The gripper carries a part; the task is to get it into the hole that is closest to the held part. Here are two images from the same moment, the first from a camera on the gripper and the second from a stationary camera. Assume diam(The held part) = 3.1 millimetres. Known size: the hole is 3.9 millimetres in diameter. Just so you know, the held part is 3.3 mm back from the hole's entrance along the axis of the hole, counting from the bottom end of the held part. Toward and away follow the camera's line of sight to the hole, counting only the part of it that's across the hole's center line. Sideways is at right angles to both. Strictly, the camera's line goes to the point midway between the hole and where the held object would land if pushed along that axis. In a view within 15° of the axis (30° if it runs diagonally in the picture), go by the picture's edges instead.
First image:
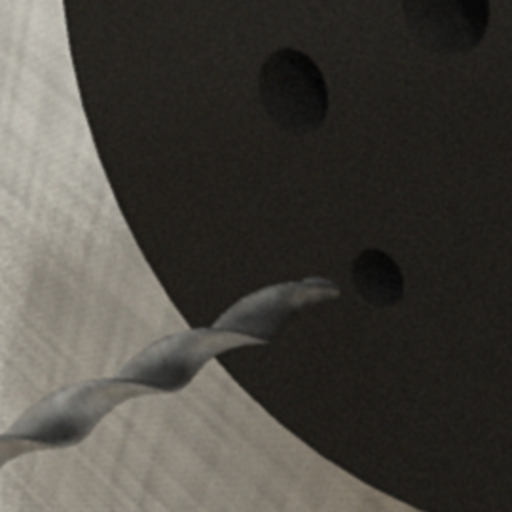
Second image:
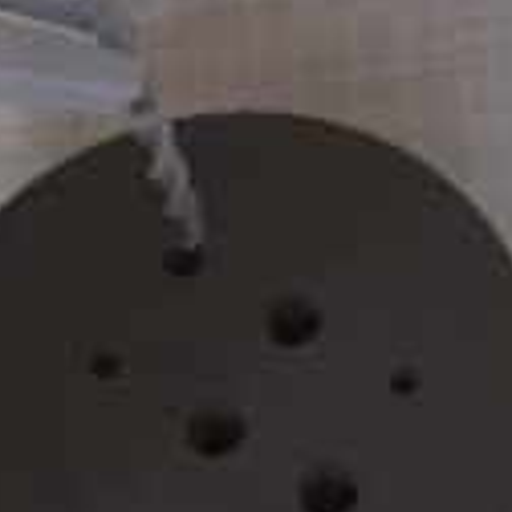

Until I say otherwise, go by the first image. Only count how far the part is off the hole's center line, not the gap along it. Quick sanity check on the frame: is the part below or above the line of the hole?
Above
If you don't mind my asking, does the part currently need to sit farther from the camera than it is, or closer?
closer
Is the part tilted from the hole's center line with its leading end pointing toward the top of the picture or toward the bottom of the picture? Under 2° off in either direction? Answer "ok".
ok
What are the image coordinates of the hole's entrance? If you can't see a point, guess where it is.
[377, 278]
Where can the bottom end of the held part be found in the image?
[319, 288]
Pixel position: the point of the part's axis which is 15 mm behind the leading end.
[137, 381]
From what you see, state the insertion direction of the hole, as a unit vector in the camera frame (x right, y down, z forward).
[0.78, -0.36, 0.51]
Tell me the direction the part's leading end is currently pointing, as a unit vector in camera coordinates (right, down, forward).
[0.78, -0.36, 0.51]
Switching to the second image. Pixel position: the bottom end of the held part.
[193, 238]
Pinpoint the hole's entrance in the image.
[183, 259]
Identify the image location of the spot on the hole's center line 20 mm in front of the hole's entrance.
[145, 165]
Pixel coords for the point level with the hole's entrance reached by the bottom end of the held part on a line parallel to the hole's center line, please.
[199, 252]
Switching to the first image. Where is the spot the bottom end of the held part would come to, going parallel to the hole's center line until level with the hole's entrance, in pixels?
[355, 270]
